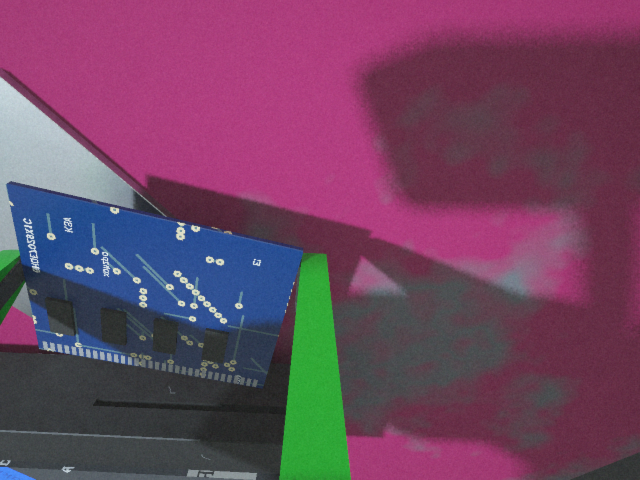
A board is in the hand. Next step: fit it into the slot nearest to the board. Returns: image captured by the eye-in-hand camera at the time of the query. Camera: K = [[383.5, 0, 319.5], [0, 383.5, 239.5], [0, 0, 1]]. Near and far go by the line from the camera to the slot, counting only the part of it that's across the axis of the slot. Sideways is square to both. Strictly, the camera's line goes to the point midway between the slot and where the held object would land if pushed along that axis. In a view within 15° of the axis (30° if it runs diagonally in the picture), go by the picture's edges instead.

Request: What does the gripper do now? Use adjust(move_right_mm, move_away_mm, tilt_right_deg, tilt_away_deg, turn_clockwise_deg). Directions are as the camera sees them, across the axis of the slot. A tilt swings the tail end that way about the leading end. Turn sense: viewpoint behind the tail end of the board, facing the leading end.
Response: adjust(7.1, -4.5, -12, 8, 2)
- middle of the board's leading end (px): (155, 367)
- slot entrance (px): (194, 406)
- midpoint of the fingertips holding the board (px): (167, 256)
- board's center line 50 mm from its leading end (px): (162, 235)
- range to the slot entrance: 14.6 cm
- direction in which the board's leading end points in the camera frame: [-0.26, 0.81, 0.53]
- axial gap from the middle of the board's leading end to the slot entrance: 20 mm
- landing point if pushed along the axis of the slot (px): (169, 405)
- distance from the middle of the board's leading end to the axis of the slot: 8 mm
